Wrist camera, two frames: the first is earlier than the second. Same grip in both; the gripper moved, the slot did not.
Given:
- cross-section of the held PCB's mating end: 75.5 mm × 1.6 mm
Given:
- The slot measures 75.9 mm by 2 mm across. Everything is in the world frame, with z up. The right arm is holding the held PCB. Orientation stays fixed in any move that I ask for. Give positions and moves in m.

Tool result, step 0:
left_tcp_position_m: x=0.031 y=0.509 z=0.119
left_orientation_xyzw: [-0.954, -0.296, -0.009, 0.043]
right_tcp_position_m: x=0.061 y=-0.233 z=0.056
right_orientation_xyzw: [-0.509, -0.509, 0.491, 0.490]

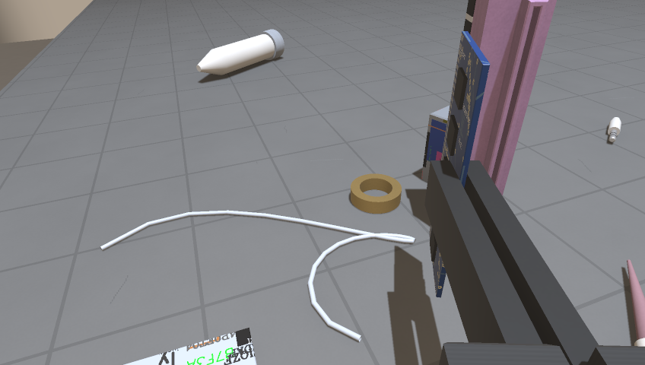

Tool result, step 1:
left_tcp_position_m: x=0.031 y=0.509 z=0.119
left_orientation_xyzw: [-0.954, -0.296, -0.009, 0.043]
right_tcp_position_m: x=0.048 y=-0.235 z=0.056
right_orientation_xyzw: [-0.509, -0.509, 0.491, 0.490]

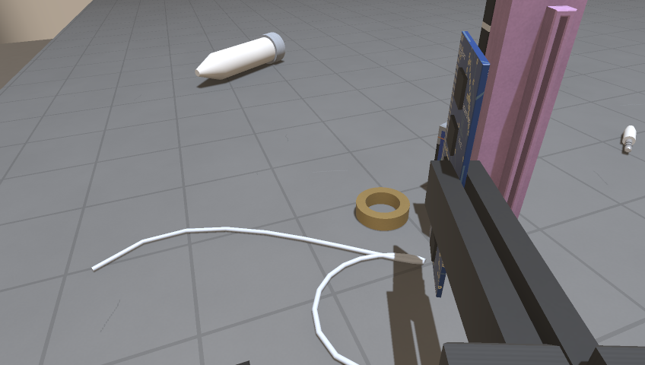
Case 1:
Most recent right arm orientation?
[-0.509, -0.509, 0.491, 0.490]
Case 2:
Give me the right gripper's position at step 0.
x=0.061 y=-0.233 z=0.056
